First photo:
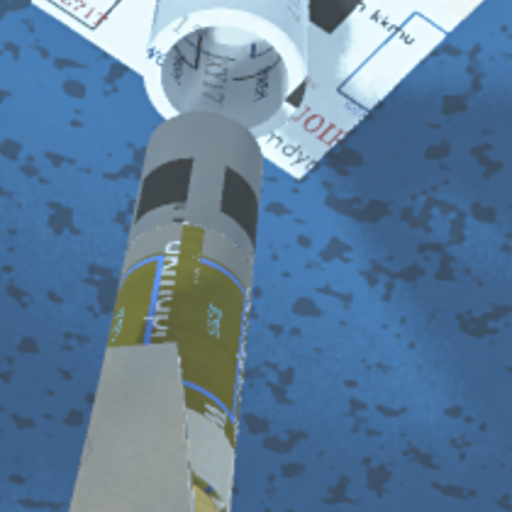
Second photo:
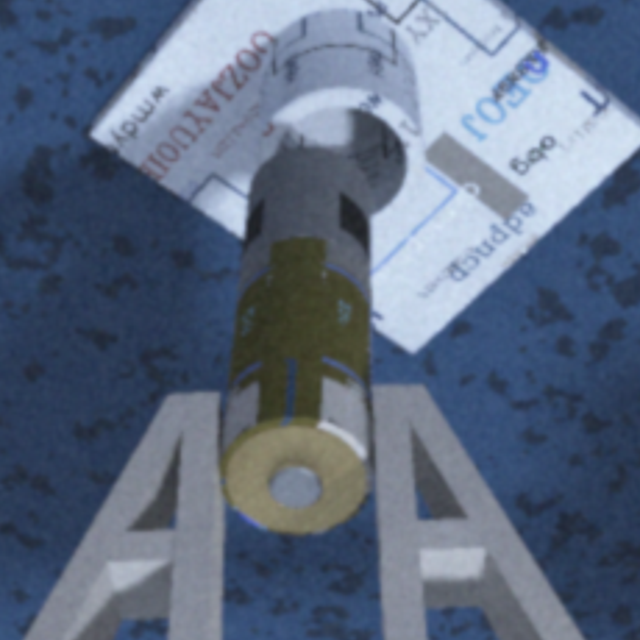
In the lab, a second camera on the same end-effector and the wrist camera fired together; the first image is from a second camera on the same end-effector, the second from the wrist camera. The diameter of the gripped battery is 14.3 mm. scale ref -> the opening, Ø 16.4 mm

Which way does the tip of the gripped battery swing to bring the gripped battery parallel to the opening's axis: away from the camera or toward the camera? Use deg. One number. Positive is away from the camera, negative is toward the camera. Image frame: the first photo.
2
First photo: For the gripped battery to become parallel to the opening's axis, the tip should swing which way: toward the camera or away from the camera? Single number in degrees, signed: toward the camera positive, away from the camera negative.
-2
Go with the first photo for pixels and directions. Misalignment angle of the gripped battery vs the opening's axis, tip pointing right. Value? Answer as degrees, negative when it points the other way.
1
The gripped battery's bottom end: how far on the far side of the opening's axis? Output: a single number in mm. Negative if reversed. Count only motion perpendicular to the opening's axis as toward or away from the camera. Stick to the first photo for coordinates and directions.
4.0
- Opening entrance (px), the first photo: (224, 79)
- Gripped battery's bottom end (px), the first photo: (205, 156)
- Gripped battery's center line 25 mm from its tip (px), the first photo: (181, 311)
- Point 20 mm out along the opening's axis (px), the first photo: (213, 184)
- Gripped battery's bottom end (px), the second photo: (309, 199)
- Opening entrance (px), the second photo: (340, 166)
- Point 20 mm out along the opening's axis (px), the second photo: (343, 259)
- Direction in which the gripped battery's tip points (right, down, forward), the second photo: [0.01, -0.64, 0.76]
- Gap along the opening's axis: 10.4 mm
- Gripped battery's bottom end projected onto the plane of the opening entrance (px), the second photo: (309, 153)
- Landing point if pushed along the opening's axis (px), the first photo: (211, 103)
